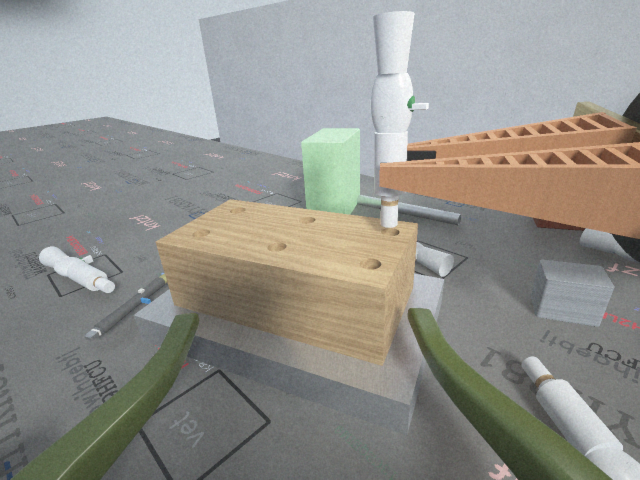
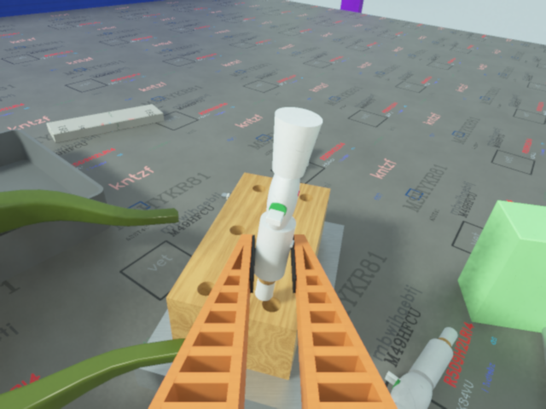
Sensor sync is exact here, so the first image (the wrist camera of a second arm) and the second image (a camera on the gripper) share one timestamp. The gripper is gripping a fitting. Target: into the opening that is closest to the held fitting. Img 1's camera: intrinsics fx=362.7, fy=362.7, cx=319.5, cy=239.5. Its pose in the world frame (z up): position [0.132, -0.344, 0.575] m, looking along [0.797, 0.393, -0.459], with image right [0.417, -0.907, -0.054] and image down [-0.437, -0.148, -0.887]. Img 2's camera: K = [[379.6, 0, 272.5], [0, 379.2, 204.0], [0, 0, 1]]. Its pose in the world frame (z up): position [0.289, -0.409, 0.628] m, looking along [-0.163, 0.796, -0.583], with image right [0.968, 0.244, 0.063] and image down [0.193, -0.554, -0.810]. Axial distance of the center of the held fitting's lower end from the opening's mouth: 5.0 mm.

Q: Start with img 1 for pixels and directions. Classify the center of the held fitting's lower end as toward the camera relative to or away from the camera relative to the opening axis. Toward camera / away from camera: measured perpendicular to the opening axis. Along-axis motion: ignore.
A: toward
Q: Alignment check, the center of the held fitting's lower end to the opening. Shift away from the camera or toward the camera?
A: away
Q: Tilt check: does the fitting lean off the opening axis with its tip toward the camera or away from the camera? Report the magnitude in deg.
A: 5 deg toward
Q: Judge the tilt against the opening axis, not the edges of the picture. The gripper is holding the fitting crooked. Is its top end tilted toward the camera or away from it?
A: away
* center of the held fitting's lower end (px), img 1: x=389, y=224
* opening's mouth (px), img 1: x=390, y=232
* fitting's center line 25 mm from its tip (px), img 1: x=390, y=164
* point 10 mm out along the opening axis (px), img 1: x=391, y=210
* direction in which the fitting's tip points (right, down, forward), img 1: [0.05, 0.92, 0.38]
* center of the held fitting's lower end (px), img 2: x=263, y=294
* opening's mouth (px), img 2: x=271, y=304
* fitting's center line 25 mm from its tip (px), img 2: x=273, y=247
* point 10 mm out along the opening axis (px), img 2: x=273, y=287
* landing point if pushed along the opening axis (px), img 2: x=263, y=302
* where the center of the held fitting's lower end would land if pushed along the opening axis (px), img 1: x=388, y=235
